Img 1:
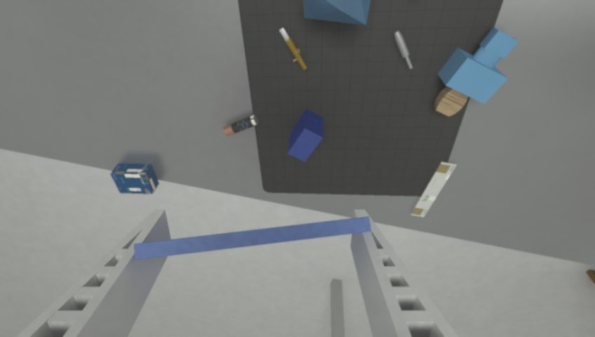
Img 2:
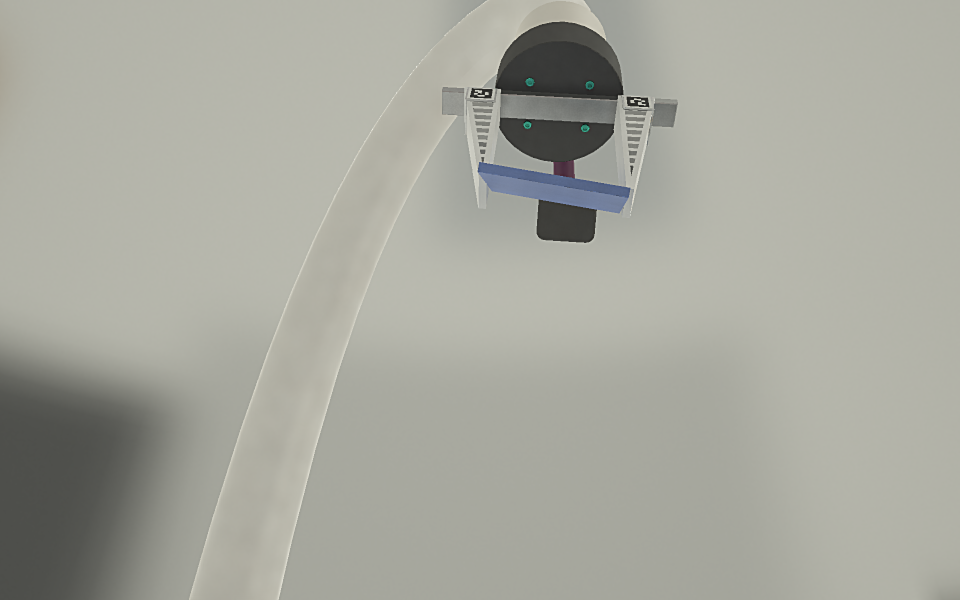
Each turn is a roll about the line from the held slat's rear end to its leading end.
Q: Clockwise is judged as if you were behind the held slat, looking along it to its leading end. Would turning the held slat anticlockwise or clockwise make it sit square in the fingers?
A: clockwise

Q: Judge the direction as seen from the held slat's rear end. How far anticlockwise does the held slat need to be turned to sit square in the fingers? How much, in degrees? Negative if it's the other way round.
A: -7

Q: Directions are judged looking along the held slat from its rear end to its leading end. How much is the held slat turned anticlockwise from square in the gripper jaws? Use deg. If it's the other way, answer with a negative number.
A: 7

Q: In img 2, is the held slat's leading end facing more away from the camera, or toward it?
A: toward
